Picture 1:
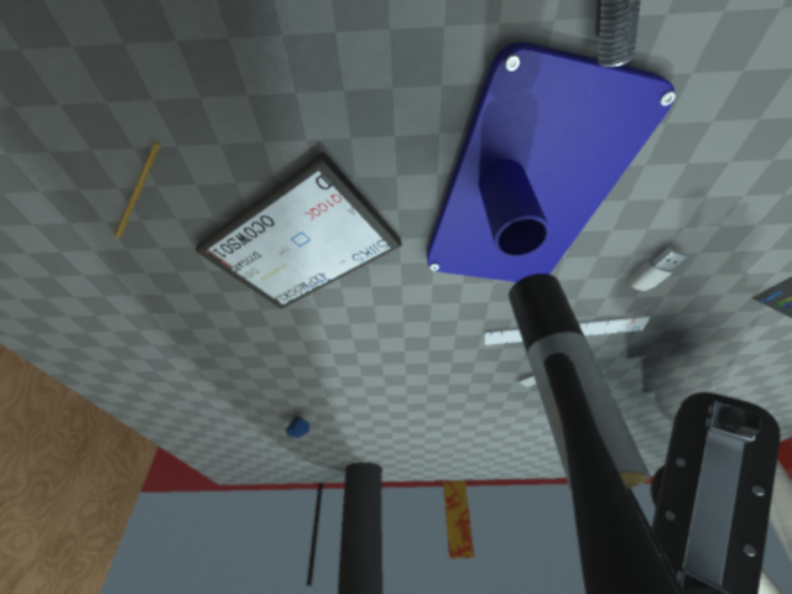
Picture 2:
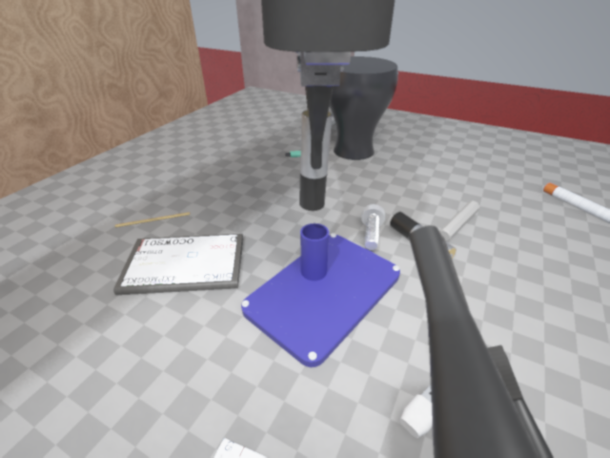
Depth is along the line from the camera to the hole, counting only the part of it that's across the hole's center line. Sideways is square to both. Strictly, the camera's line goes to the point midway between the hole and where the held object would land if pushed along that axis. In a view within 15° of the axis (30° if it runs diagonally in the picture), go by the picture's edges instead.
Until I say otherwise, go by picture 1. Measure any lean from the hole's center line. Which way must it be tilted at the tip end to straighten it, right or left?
right
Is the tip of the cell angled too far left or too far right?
Too far left
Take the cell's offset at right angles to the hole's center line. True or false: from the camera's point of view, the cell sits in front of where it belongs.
False
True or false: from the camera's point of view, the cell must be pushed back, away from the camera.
False
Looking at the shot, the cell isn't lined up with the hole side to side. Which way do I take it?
Right
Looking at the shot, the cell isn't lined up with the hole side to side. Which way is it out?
Left
